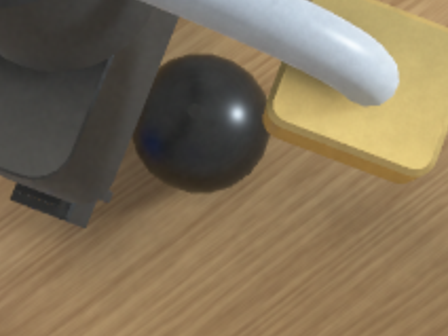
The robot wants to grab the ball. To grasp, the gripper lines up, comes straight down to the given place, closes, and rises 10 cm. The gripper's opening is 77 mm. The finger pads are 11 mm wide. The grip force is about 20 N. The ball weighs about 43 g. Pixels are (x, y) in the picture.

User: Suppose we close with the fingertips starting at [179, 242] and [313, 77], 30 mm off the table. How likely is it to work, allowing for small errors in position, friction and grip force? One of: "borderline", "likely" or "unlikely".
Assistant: unlikely
